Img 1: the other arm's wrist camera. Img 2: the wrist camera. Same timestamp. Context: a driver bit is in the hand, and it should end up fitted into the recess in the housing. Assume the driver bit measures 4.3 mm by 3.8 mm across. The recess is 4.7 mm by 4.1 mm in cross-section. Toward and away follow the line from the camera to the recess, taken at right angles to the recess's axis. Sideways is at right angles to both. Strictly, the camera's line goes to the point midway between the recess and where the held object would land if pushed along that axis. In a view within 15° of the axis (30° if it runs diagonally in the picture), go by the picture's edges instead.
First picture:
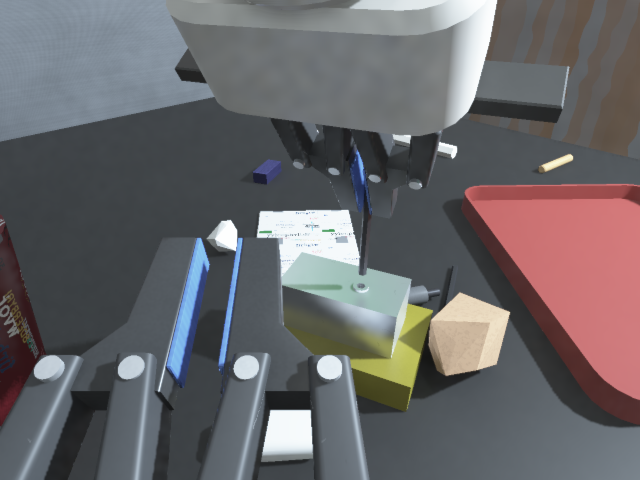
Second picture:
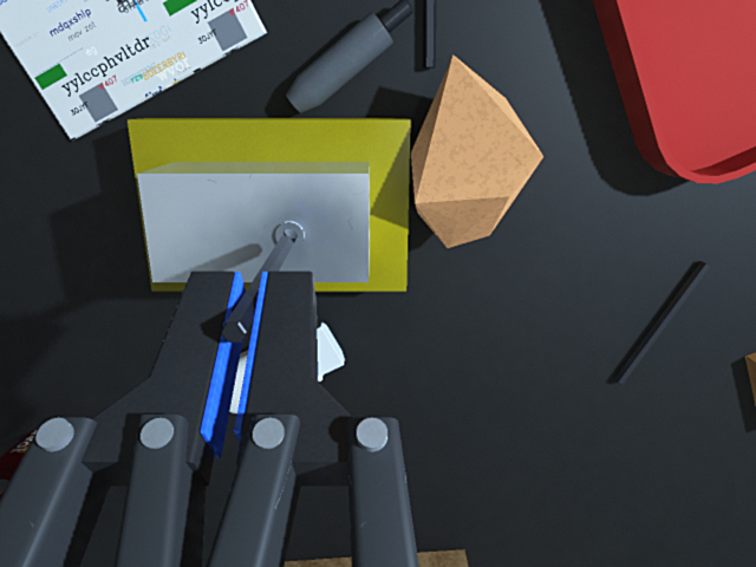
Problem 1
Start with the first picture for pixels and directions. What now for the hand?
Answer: It's lined up and straight, so guide it straight in.

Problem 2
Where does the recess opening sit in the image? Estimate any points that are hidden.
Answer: (360, 285)

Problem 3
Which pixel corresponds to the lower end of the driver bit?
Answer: (362, 273)

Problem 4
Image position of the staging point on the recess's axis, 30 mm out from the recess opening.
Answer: (364, 236)

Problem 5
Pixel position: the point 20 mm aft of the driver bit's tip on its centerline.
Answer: (365, 240)

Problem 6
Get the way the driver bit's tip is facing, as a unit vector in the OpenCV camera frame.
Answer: [-0.01, 0.84, 0.54]

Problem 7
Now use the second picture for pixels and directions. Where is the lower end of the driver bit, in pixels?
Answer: (285, 242)

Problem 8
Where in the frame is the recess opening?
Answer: (289, 236)

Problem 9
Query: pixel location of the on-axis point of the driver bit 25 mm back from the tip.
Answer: (268, 272)

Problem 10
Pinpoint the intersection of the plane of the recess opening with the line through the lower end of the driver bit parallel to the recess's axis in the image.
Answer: (290, 235)

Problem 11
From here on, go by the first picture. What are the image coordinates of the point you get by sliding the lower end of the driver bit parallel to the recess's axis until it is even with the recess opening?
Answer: (361, 285)
